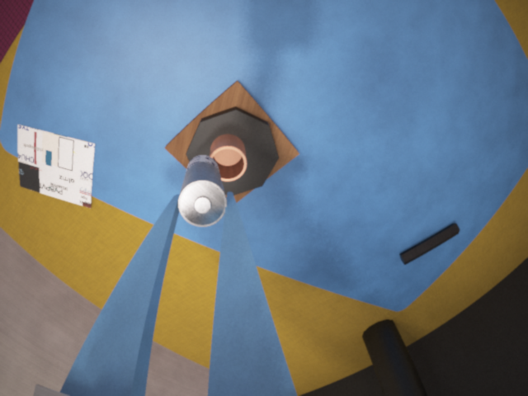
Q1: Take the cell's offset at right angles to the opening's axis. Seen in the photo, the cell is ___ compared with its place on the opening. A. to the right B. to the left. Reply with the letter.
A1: B
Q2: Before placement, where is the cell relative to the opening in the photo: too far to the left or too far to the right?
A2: It's too far to the left.
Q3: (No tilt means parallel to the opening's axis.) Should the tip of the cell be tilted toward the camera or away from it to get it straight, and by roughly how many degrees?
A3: Toward the camera, 13°
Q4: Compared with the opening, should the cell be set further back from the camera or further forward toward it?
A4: Further forward
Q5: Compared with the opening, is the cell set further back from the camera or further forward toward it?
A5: Further back
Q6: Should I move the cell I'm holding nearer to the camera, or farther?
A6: I should move it nearer.
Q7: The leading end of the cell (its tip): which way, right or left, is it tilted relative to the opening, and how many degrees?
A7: Left, 3°
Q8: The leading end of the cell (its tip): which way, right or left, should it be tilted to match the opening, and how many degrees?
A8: Right, 3°
